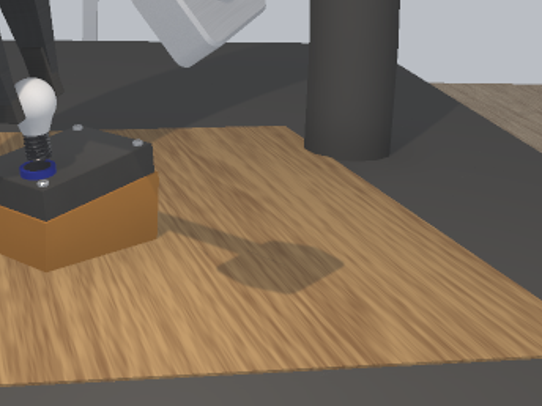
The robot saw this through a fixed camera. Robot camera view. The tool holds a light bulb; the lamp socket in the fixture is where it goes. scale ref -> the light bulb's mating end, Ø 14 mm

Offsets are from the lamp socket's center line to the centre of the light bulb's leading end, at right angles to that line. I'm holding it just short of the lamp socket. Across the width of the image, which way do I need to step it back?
To the left.
